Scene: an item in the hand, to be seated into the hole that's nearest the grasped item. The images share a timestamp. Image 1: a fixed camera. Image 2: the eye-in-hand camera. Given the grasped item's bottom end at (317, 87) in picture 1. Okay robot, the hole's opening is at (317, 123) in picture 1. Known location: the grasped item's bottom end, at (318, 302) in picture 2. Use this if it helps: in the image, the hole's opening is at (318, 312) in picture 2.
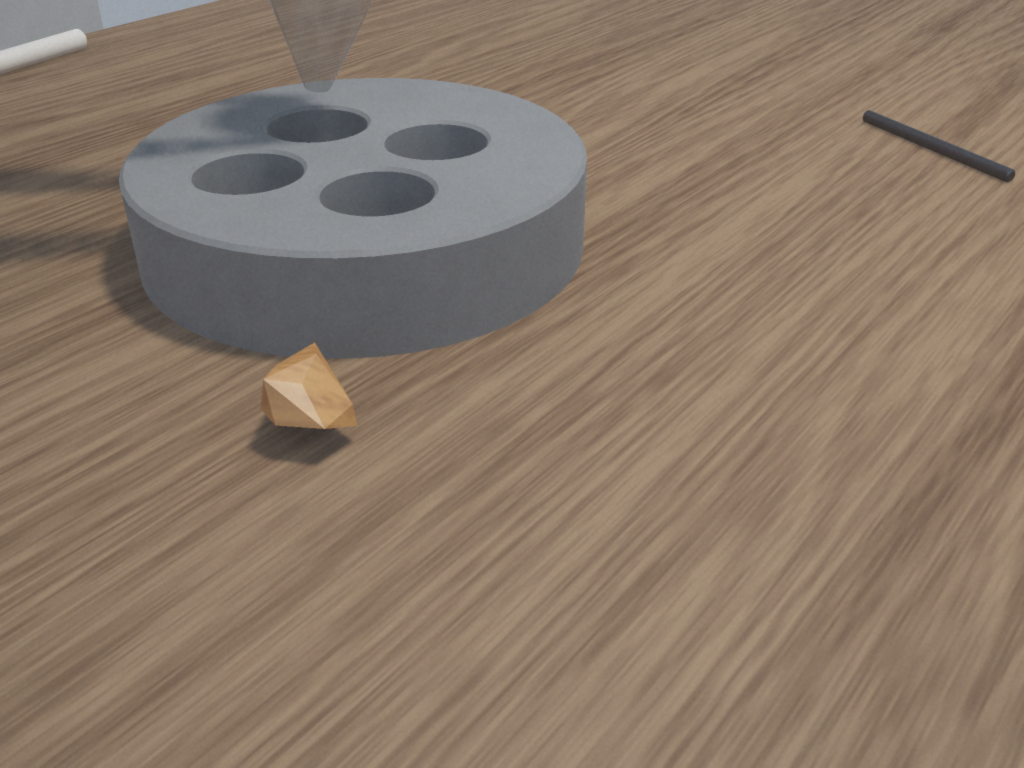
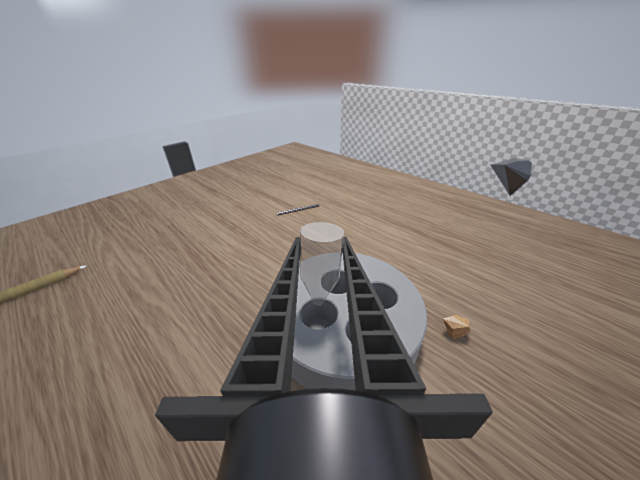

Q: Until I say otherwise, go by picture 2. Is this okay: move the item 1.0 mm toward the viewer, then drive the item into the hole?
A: No. Tilt the item's upper end 4 degrees to the left and 8 degrees toward the viewer, pivoting on its leading end. Then make that move, and slide it straight in.
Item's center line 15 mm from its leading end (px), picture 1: (318, 30)
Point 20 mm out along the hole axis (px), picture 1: (308, 47)
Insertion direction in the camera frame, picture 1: [0.00, 0.83, 0.56]
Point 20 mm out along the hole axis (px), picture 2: (318, 292)
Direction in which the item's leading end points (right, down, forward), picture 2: [-0.05, 0.88, 0.47]
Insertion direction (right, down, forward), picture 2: [0.01, 0.81, 0.59]
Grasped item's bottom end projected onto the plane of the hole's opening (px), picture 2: (318, 311)
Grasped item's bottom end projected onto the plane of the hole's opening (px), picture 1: (321, 122)
